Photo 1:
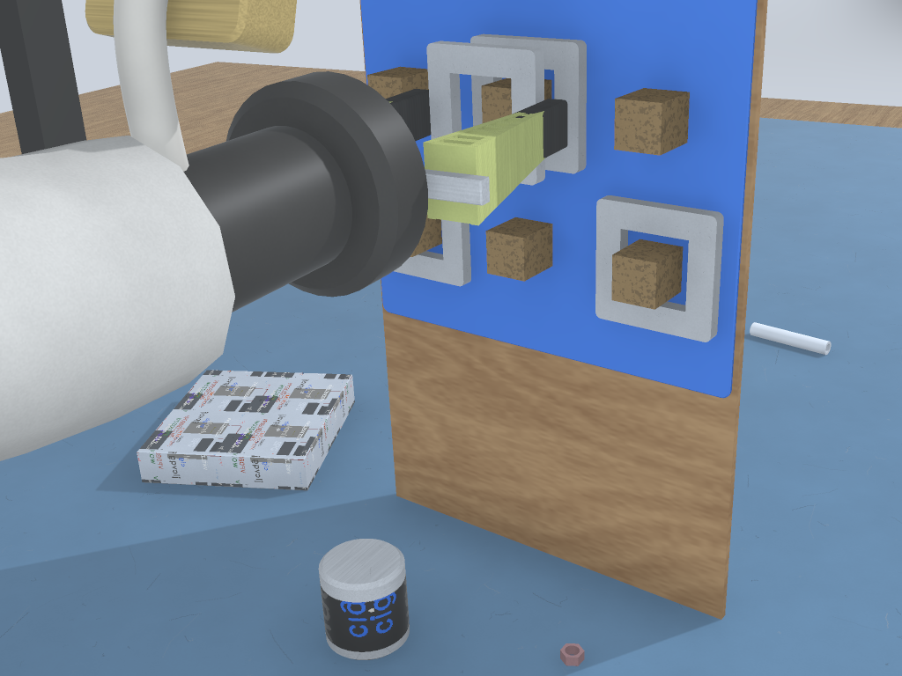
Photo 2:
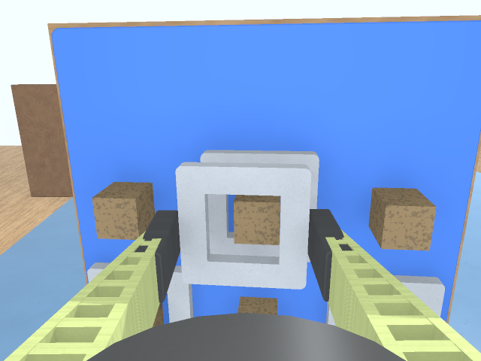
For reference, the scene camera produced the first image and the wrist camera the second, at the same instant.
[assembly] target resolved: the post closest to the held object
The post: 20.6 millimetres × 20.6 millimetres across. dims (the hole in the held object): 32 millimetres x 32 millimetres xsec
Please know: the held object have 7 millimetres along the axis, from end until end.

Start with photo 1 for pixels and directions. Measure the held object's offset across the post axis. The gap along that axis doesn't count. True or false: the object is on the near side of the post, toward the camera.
False
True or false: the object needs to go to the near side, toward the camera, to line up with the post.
True
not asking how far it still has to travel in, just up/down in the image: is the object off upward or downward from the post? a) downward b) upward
b
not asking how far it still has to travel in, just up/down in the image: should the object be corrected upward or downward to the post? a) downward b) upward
a
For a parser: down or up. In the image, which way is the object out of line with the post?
up
